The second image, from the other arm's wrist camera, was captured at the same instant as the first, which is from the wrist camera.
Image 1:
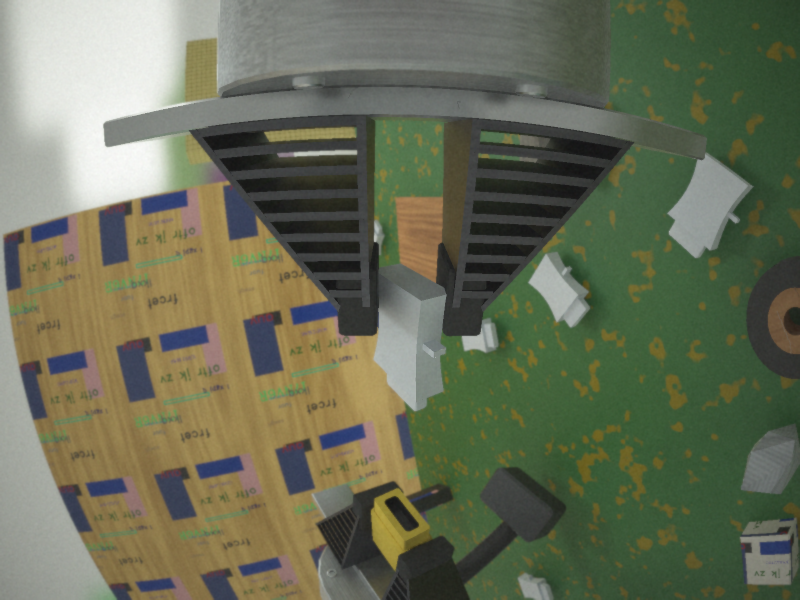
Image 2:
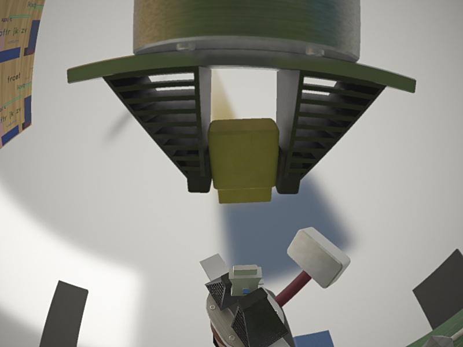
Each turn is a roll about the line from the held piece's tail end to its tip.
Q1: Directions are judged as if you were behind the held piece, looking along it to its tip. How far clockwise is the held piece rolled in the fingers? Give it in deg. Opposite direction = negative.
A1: -31
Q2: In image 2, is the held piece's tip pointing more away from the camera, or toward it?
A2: Toward
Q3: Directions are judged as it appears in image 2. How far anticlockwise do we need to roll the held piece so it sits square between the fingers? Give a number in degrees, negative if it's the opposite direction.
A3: +31
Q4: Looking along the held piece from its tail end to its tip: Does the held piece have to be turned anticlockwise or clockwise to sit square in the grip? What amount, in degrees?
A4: Clockwise, 31 degrees
